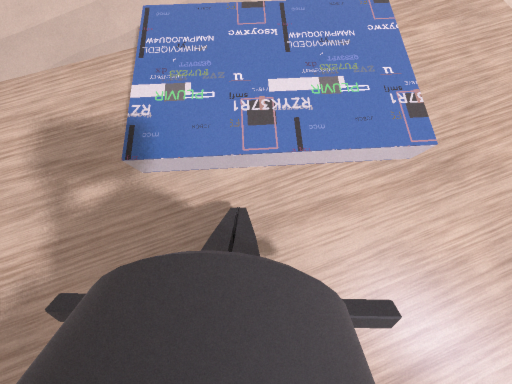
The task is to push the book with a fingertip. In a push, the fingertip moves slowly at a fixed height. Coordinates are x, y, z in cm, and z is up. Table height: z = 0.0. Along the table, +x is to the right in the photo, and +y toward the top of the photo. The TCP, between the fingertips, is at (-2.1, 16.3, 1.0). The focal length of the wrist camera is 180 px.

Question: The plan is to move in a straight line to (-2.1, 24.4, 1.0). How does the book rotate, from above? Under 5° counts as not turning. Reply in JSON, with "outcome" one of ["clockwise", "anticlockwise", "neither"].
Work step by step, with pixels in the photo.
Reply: The push goes from (238, 213) to (240, 98).
In the photo, it goes mostly up.
The center of mass is at (272, 79).
The push's line passes left of the center of mass.
Pushing up, left of the center of mass, turns it clockwise.
Answer: {"outcome": "clockwise"}
